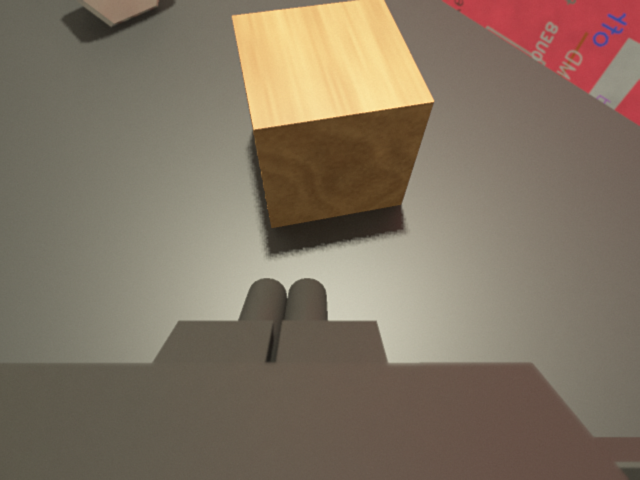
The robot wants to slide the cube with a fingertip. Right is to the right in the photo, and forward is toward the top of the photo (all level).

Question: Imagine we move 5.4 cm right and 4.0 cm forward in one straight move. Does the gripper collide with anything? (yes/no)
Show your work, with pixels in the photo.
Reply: Path of the gripper's tip: [288, 300] to [436, 199]
Height above the table: 3.8 cm to 3.8 cm
Nothing is in the way.
Answer: no
